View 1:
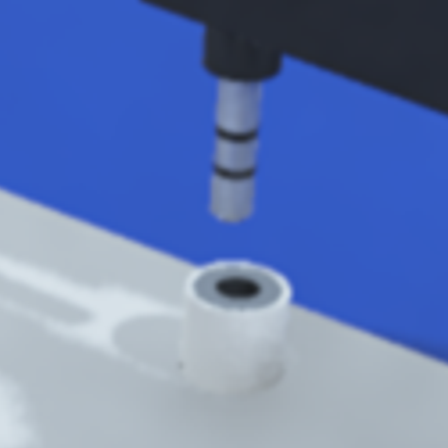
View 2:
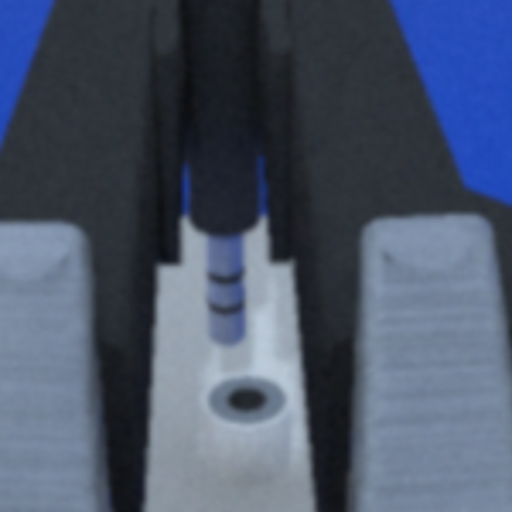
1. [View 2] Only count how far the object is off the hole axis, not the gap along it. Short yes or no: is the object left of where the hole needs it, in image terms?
Yes
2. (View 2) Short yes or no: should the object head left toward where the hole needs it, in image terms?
No
